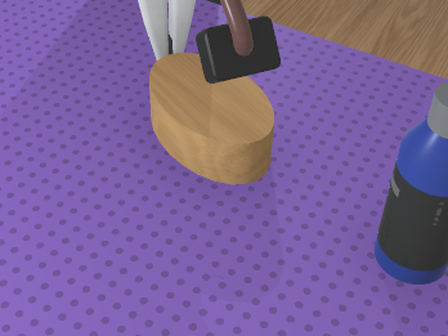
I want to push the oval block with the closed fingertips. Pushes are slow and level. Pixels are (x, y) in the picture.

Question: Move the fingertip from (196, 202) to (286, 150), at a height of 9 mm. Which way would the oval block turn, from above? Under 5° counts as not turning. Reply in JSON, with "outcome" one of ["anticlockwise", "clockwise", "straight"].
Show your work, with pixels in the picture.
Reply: In the picture, it goes mostly right.
The center of mass is at (209, 115). Projected to the push's height, it's at (209, 127).
The push's line passes below the center of mass.
Pushing right, below the center of mass, turns it counterclockwise.
Answer: {"outcome": "anticlockwise"}
